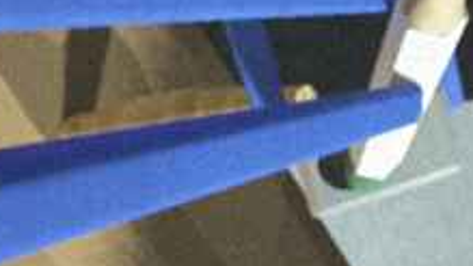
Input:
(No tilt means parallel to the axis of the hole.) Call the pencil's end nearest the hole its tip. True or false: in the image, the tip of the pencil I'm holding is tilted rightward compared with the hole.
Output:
False
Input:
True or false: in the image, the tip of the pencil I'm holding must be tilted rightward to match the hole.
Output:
True
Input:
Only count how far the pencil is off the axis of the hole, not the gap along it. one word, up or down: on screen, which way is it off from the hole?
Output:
down
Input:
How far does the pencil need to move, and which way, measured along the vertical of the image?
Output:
2 mm toward the top
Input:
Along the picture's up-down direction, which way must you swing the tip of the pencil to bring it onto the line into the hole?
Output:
Upward
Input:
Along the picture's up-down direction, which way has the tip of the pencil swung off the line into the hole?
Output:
Downward
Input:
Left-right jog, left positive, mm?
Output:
4 mm
